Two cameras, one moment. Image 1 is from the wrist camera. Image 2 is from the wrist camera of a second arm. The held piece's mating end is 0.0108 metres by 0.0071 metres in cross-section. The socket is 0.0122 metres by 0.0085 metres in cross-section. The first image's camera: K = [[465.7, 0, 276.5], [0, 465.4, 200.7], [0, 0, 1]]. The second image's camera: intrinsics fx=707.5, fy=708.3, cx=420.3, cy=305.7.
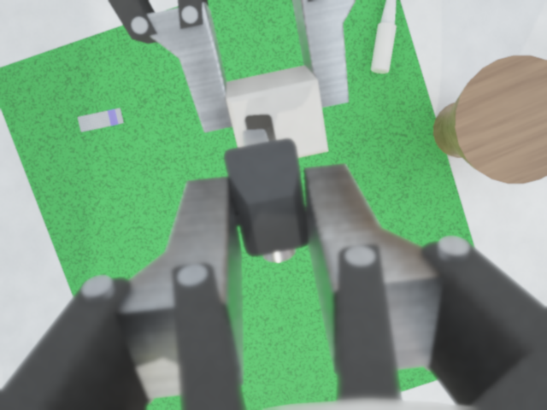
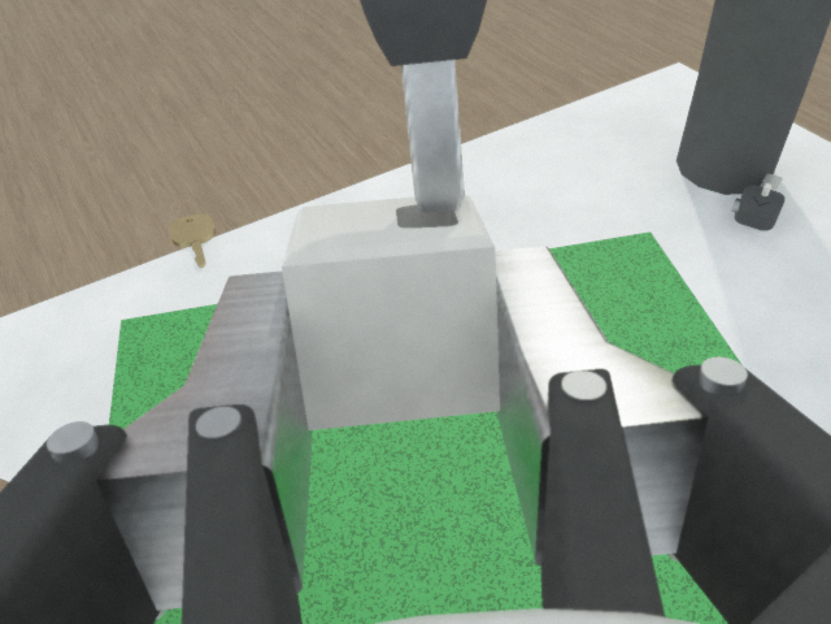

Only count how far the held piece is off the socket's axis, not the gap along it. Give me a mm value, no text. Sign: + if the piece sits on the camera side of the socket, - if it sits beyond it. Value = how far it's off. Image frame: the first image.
-2.8
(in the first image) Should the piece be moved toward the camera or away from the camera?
toward the camera
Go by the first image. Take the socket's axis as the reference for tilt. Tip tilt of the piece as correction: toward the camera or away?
As correction, the tip should be tilted 4° away from the camera.
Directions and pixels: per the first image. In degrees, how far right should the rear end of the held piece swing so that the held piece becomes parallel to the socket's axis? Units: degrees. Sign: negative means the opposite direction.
-1
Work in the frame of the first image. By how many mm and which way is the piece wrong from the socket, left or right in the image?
2.2 mm left
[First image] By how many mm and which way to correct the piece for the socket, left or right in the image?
2.2 mm right
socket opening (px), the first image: [261, 132]
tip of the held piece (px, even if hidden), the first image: [255, 142]
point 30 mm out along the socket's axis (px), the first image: [268, 166]
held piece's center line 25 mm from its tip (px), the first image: [263, 177]
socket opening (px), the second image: [425, 215]
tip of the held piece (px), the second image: [439, 205]
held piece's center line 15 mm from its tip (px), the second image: [430, 101]
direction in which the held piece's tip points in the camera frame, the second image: [0.10, 0.93, 0.36]
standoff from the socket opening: 0.4 mm
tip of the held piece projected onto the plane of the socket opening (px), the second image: [439, 208]
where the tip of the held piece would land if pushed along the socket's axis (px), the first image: [255, 141]
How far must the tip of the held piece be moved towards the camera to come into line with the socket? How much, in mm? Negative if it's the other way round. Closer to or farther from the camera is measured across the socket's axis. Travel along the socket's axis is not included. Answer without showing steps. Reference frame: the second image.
2.9
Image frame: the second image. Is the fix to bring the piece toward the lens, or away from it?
Toward the lens, 2.9 mm.
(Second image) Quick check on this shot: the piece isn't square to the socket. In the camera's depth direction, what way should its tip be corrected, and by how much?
Away from the camera, 4°
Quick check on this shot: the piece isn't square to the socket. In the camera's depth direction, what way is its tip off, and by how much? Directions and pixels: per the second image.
Toward the camera, 4°
